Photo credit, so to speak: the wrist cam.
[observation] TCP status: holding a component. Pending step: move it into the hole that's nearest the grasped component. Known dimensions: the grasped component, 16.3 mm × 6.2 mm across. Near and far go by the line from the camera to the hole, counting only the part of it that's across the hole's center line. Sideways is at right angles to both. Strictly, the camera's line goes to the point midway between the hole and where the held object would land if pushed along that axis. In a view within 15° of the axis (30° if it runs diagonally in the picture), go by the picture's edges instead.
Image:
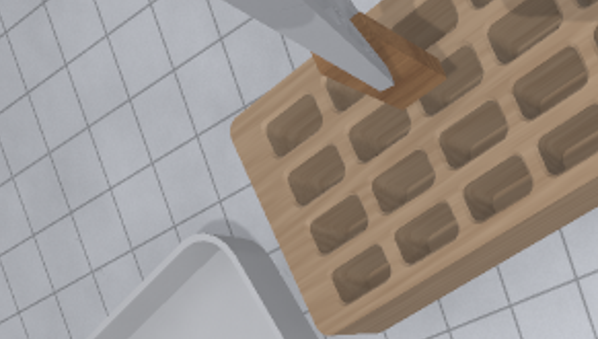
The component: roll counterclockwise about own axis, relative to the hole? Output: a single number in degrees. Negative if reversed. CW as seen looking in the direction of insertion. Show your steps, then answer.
Across its tip, its midline runs from (398, 100) to (443, 68)
Matched to the hole, that would run from (398, 100) to (443, 68)
So it's rolled about 0°
Final answer: 0
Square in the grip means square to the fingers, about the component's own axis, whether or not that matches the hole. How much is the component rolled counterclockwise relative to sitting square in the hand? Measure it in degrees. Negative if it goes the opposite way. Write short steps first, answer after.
Across its tip, its midline runs from (398, 100) to (443, 68)
Square in the fingers, that would run from (398, 100) to (443, 68)
So it's rolled about 0°
Final answer: 0
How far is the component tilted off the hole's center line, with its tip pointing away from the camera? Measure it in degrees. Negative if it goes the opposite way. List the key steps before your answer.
Tip at (420, 84)
10 mm back along its center line: (393, 71)
If it were straight, that would be at (394, 71)
The difference has a component of 0.2 px farther from the camera
At about 3.4 px/mm, that's 0.2 / 3.4 = 0.1 mm
Its tail end leans asin(0.1 / 10) = 1° that way, so its tip points closer to the camera
Final answer: -1
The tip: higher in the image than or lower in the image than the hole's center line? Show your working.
Tip at (420, 84), hole at (445, 79)
Gap along the axis ≈ 8.1 mm
Pushed straight in, it lands at (439, 94)
Its miss has a component of 16.5 px down in the image
Scale that way ≈ 3.69 px/mm
Offset = 16.5 / 3.69 = 4.5 mm
Final answer: lower
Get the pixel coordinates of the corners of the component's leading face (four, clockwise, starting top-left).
(393, 90), (438, 57), (447, 78), (402, 111)
